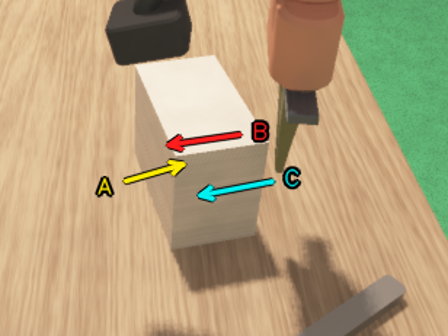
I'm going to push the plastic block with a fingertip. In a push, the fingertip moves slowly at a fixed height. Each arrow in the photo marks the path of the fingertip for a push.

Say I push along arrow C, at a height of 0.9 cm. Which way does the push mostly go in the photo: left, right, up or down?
left

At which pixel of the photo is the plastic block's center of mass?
(193, 148)

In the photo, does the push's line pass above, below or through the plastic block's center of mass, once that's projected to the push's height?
Below it

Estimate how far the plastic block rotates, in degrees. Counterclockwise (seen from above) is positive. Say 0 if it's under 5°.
-21
